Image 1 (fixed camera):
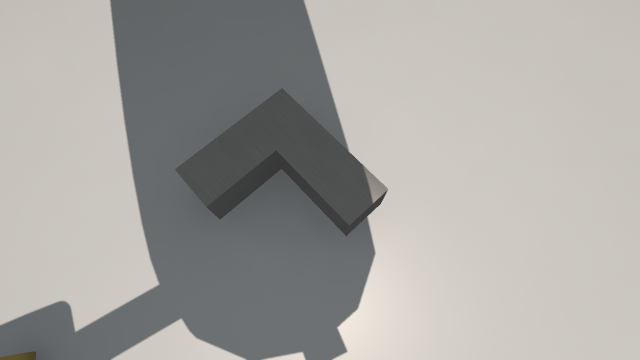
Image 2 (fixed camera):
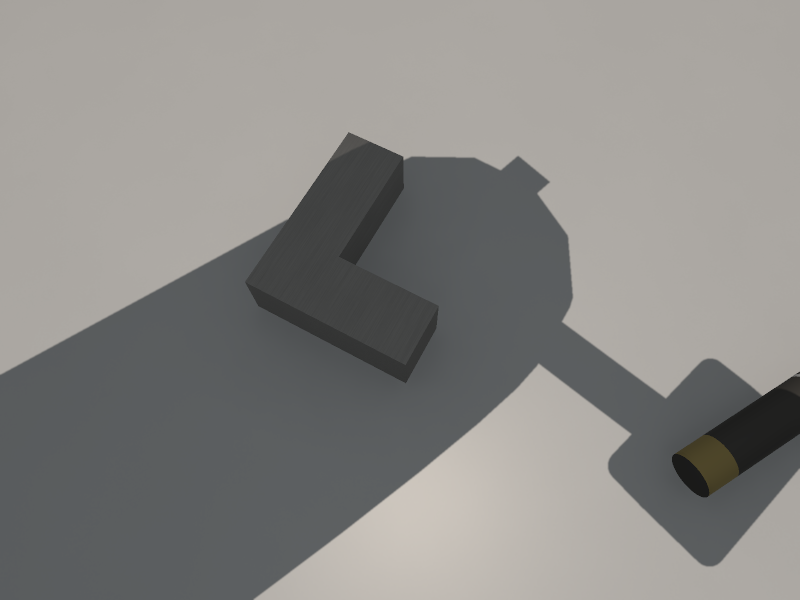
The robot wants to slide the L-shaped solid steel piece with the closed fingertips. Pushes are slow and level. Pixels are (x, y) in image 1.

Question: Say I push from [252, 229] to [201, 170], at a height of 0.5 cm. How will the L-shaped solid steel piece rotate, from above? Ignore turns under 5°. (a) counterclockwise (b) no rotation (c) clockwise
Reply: c
